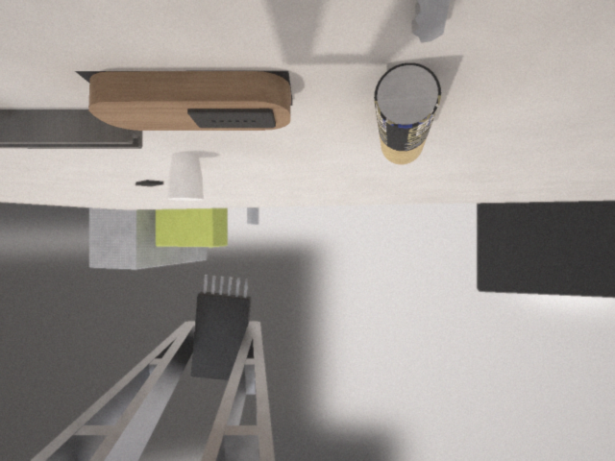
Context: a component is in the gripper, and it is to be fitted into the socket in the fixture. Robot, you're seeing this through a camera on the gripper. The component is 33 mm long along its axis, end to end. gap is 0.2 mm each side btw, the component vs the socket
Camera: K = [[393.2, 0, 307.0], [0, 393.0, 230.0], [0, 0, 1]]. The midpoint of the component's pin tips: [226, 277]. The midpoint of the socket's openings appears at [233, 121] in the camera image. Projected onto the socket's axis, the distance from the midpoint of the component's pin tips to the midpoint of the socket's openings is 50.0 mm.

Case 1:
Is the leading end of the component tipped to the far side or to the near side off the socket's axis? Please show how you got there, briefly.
If it were straight, the component would be seen about 92° from end-on
It's seen about 103° from end-on
Its back end leans 103 - 92 = 11° to the far side, so its leading end points to the near side
Answer: Near side
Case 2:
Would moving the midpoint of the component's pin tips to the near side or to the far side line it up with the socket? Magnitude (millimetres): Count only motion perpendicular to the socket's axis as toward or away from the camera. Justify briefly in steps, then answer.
Leading end at [226, 277], socket at [233, 121]
Gap along the axis ≈ 50.0 mm
Pushed straight in, it lands at [229, 120]
Its miss has a component of 0.2 px to the near side
Scale that way ≈ 1.09 px/mm
Offset = 0.2 / 1.09 = 0.2 mm
Answer: 0.2 mm to the far side
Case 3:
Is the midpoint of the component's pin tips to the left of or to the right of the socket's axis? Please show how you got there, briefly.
Leading end at [226, 277], socket at [233, 121]
Gap along the axis ≈ 50.0 mm
Pushed straight in, it lands at [229, 120]
Its miss has a component of 4.5 px left
Scale that way ≈ 3.17 px/mm
Offset = 4.5 / 3.17 = 1.4 mm
Answer: Left
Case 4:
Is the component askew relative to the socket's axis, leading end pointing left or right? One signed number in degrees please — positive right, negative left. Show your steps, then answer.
Leading end at [226, 277]
30 mm back along its center line: [218, 369]
If it were straight, that would be at [224, 375]
The difference has a component of 6.9 px left
At about 3.28 px/mm, that's 6.9 / 3.28 = 2.1 mm
Its back end leans asin(2.1 / 30) = 4° that way, so its leading end points right
Answer: 4
